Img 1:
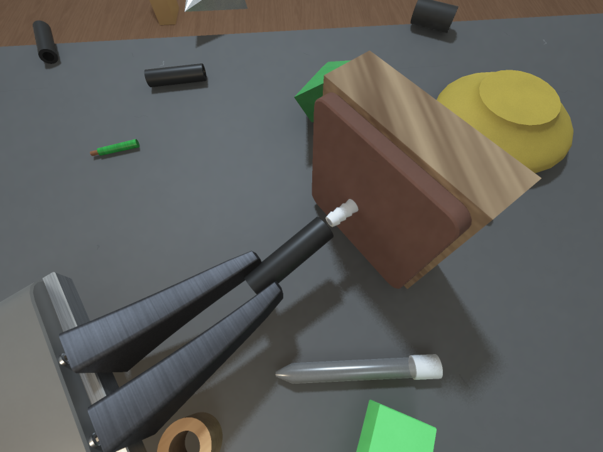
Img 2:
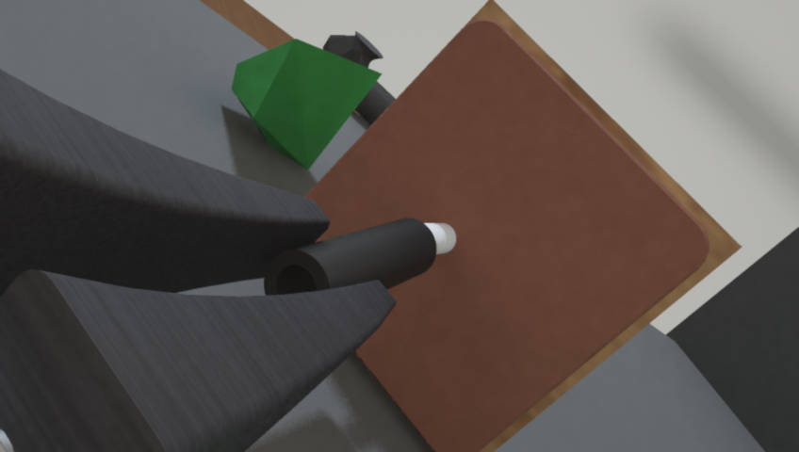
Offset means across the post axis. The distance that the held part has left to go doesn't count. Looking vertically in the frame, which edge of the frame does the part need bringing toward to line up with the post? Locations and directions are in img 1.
The top edge
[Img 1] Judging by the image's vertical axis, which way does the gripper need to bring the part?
Up
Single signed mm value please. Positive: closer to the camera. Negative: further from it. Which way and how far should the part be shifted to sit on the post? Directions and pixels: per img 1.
1.9
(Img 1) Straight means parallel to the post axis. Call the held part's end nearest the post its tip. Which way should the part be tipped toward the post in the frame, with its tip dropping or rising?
dropping
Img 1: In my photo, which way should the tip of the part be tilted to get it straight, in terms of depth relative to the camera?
Away from the camera
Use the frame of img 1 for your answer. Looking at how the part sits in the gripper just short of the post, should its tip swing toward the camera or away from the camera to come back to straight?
Its tip should swing 6.4° away from the camera.
